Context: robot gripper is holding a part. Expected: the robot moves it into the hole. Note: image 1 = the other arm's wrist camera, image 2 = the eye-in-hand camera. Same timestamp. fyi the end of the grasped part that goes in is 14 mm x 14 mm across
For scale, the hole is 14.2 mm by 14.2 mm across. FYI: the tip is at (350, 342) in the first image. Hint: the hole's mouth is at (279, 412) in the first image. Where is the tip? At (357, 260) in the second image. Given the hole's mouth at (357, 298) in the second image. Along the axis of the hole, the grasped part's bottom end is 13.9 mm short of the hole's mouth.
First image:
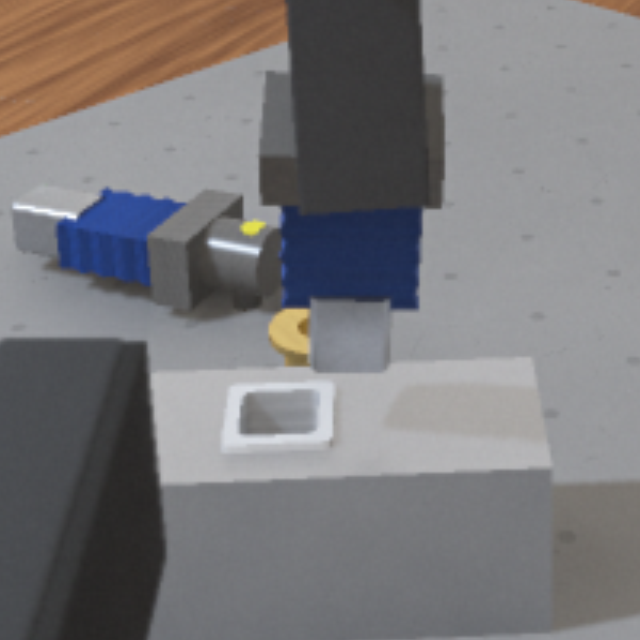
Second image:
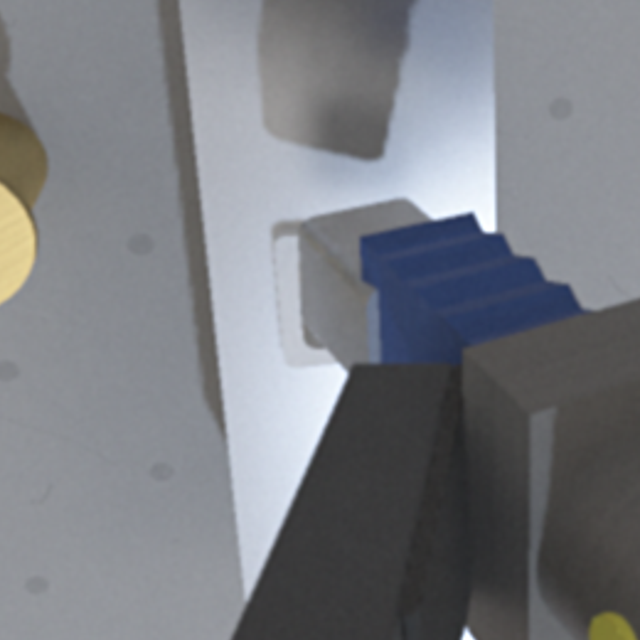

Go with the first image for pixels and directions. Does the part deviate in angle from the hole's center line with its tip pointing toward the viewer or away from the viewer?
away

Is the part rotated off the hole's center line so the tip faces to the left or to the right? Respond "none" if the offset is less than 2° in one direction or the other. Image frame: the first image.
none
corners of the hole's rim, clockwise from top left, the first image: (242, 392), (320, 388), (317, 433), (236, 436)
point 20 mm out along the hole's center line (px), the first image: (273, 313)
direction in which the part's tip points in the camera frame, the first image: [-0.05, 0.75, 0.66]
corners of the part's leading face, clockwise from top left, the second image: (297, 219), (409, 195), (412, 298), (304, 326)
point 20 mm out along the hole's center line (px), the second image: (359, 389)
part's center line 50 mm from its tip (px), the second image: (590, 491)
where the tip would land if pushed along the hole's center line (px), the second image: (355, 205)
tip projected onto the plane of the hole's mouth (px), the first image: (353, 410)
